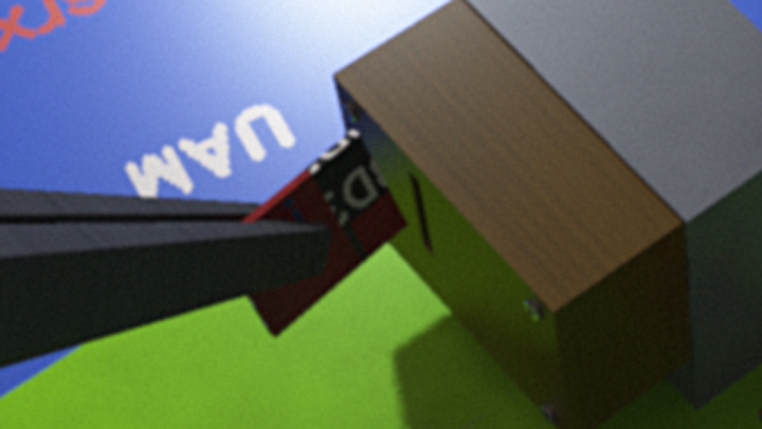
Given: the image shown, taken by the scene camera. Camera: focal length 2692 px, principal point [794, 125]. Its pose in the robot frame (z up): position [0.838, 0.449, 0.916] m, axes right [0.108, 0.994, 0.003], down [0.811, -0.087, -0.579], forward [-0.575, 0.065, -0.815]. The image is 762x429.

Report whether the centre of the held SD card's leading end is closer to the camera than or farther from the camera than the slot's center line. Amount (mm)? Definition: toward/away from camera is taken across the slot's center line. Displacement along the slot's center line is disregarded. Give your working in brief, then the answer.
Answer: Leading end at [381, 177], slot at [421, 213]
Gap along the axis ≈ 7.6 mm
Pushed straight in, it lands at [415, 155]
Its miss has a component of 28.0 px closer to the camera
Scale that way ≈ 1.4 px/mm
Offset = 28.0 / 1.4 = 20.0 mm
=> Closer, 20.0 mm
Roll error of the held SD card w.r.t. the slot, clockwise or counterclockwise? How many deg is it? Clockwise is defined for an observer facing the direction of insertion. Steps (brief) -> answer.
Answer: Across its leading end, its midline runs from [356, 131] to [405, 222]
Matched to the slot, that would run from [369, 141] to [392, 212]
So it's rolled about 18° counterclockwise
=> Counterclockwise, 18 degrees
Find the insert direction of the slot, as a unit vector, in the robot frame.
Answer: [-0.56, 0.83, 0.00]
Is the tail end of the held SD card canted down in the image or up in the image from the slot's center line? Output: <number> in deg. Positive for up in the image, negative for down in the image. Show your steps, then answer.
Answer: Leading end at [381, 177]
10 mm back along its center line: [339, 212]
If it were straight, that would be at [335, 207]
The difference has a component of 6.8 px down in the image
At about 5.62 px/mm, that's 6.8 / 5.62 = 1.2 mm
Its tail end leans asin(1.2 / 10) = 7° that way, so its leading end points up in the image
=> -7
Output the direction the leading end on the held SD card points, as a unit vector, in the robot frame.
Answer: [-0.64, 0.76, 0.06]
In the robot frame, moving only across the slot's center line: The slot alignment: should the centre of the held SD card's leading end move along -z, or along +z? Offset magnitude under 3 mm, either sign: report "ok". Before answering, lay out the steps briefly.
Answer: Move down in the image ≈ 9.6 mm, along [0.70, 0.48, -0.53]
Move farther from the camera ≈ 20.0 mm, along [-0.44, -0.30, -0.85]
z: 9.6 × -0.53 + 20.0 × -0.85 = -22.1 mm
=> -z
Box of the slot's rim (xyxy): [409, 171, 432, 254]
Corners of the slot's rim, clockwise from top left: [409, 171], [418, 181], [432, 254], [423, 244]
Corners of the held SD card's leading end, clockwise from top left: [352, 129], [359, 133], [409, 224], [402, 220]
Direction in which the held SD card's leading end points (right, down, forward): [0.69, -0.62, 0.37]
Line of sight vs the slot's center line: 75 degrees
